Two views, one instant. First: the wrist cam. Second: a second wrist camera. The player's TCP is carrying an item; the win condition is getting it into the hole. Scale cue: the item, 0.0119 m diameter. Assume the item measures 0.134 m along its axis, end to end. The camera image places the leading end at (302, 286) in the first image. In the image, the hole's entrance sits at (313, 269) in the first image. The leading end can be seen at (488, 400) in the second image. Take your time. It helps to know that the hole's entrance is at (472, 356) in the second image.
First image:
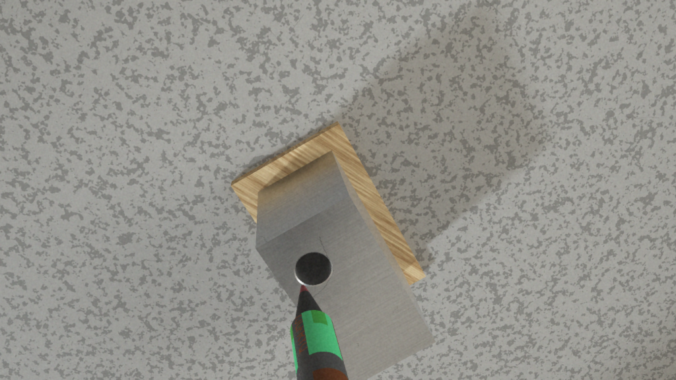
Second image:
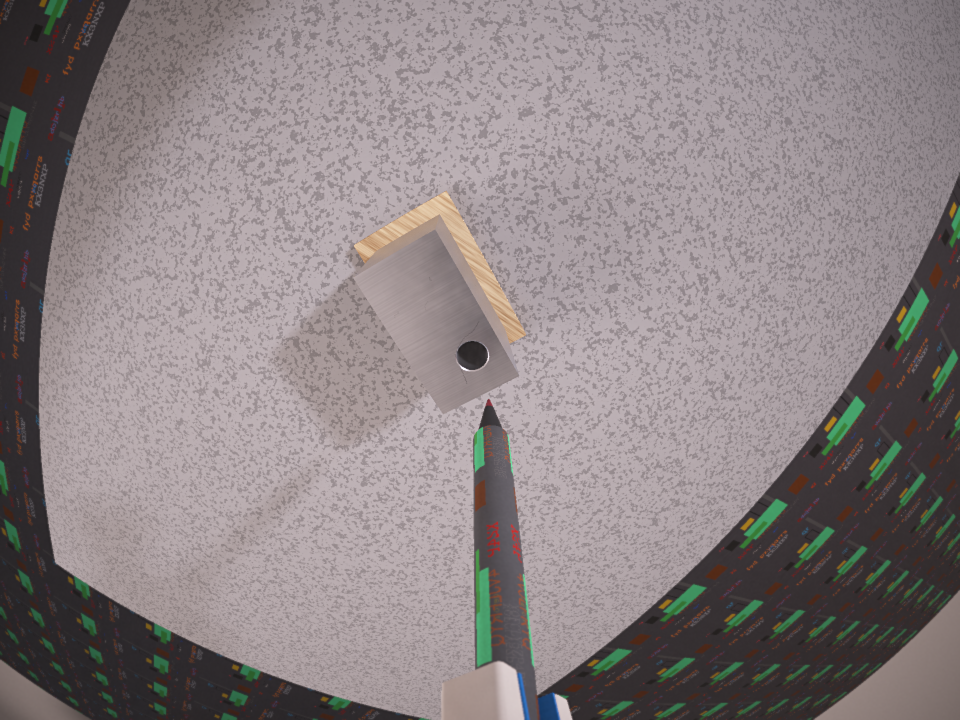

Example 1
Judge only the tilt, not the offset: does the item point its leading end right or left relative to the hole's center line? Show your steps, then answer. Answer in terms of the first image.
Leading end at (302, 286)
30 mm back along its center line: (313, 338)
If it were straight, that would be at (309, 342)
The difference has a component of 4.8 px right
At about 3.8 px/mm, that's 4.8 / 3.8 = 1.3 mm
Its tail end leans asin(1.3 / 30) = 2° that way, so its leading end points left
=> left
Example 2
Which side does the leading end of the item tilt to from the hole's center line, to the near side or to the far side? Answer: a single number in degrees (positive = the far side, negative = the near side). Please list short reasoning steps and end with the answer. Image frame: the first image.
Leading end at (302, 286)
30 mm back along its center line: (313, 338)
If it were straight, that would be at (309, 342)
The difference has a component of 3.1 px to the near side
At about 3.21 px/mm, that's 3.1 / 3.21 = 1.0 mm
Its tail end leans asin(1.0 / 30) = 2° that way, so its leading end points to the far side
=> 2
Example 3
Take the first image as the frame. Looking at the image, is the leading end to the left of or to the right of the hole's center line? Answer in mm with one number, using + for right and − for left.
-4.3
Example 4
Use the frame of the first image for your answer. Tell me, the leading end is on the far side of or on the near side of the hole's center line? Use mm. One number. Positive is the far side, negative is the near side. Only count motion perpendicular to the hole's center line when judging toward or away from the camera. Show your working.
The first image: leading end at (302, 286), hole at (313, 269)
The second image: leading end at (488, 400), hole at (472, 356)
Let g be the gap along the axis, d the offset away from the first image's camera, and s the offset to the right in the first image
s ≈ -4.3 mm
In the first image it looks 4.5 mm out along the axis: 0.47 g + 0.88 d + 0.02 s = 4.5
In the second image it looks 17.1 mm out along the axis: 0.4 g - 0.92 d + 0.01 s = 17.1
Solving: g = 24.6 mm, d = -7.9 mm
=> -7.9
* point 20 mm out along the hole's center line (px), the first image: (318, 298)
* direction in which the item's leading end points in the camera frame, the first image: [-0.16, -0.30, 0.94]
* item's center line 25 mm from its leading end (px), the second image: (491, 439)
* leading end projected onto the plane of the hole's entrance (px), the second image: (484, 372)
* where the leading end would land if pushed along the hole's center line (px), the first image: (298, 251)
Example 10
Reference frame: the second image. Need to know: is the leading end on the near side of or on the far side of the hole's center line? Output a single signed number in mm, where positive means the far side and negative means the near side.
8.0
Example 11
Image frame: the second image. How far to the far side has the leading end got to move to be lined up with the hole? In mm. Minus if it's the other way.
-8.0
